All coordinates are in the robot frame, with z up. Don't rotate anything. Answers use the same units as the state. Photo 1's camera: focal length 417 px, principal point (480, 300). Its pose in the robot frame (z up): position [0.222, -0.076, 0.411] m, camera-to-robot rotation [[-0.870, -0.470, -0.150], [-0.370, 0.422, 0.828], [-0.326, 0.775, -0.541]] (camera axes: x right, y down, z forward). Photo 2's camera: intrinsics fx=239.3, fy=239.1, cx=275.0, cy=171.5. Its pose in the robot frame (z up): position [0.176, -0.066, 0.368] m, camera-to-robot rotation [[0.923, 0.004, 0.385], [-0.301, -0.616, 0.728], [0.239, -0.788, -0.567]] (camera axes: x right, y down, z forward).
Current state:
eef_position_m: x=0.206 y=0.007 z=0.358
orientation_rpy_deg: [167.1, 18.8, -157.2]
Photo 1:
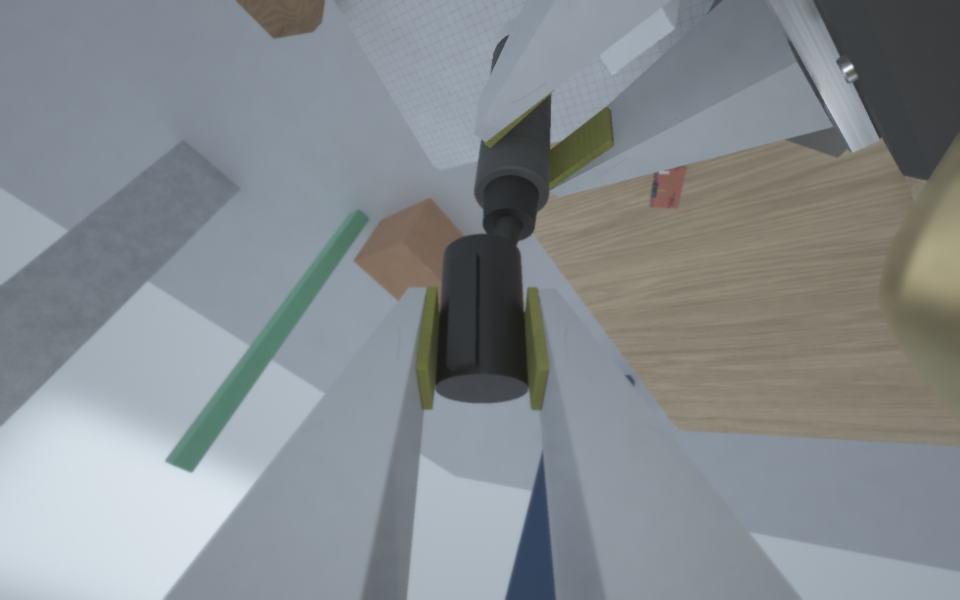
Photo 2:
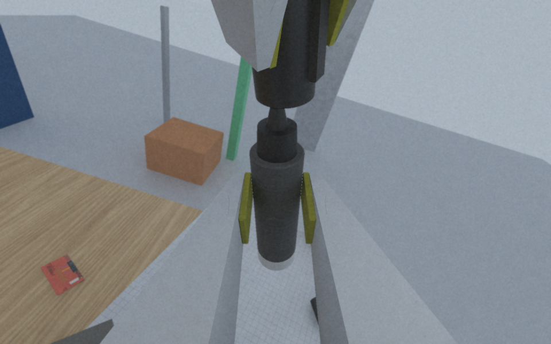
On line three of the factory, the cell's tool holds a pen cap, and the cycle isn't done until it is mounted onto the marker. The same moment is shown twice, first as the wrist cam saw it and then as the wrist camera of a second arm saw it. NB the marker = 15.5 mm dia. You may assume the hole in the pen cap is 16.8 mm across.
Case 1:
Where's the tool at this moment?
x=0.206 y=0.007 z=0.358

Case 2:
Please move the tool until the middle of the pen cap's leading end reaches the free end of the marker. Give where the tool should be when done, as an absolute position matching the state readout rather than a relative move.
x=0.202 y=0.002 z=0.355
